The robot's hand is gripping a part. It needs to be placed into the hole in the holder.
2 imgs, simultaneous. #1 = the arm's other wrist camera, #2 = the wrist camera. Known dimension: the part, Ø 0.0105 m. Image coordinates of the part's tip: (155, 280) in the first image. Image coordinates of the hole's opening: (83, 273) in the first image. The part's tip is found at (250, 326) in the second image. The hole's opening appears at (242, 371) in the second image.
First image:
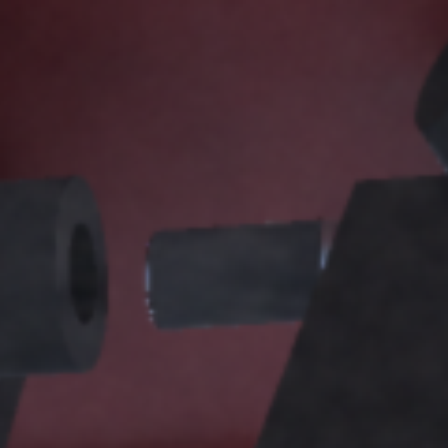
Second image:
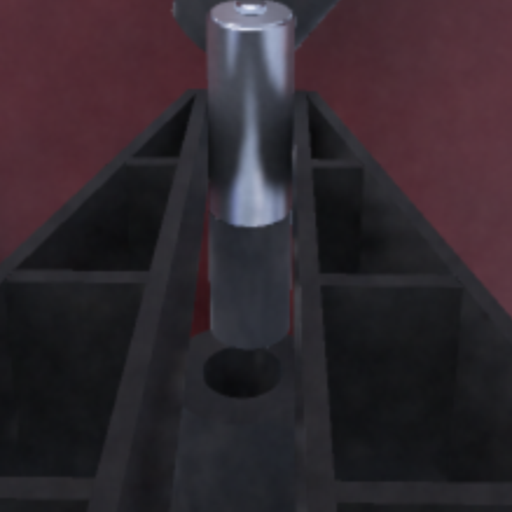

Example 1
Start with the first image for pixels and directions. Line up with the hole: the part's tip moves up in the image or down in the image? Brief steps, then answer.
Leading end at (155, 280), hole at (83, 273)
Gap along the axis ≈ 7.7 mm
Pushed straight in, it lands at (83, 285)
Its miss has a component of 12.6 px down in the image
Scale that way ≈ 9.52 px/mm
Offset = 12.6 / 9.52 = 1.3 mm
Answer: Up
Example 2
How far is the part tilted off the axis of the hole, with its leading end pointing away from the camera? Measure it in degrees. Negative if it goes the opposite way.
0
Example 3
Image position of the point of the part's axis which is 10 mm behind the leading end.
(249, 274)
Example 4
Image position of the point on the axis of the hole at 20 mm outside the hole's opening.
(270, 260)
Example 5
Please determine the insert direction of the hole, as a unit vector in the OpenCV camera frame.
[-1.00, 0.08, 0.06]
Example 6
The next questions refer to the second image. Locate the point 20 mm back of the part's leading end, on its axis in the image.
(250, 192)
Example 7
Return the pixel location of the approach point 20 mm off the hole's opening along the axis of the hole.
(242, 241)
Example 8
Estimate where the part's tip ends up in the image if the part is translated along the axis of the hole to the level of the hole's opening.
(249, 375)
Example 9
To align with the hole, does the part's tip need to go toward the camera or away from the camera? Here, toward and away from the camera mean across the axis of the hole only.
Away
